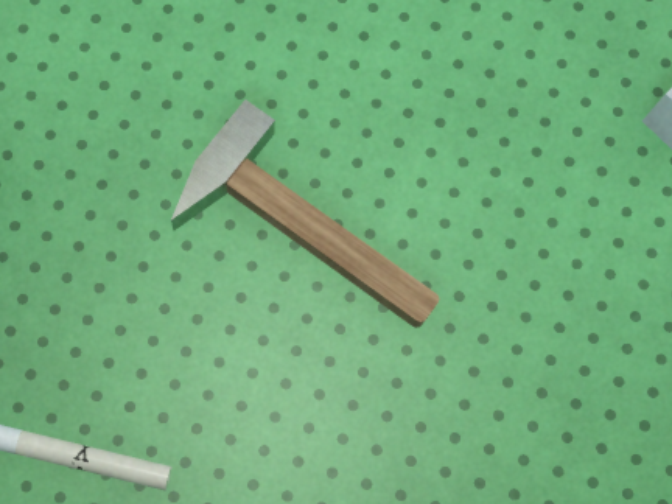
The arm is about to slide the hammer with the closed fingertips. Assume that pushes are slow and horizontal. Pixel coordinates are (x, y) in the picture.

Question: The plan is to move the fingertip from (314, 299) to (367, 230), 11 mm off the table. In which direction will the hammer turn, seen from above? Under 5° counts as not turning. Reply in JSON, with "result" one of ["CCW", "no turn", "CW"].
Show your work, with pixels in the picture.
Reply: In the picture, it goes mostly up.
The center of mass is at (235, 168).
The push's line passes right of the center of mass.
Pushing up, right of the center of mass, turns it counterclockwise.
Answer: {"result": "CCW"}
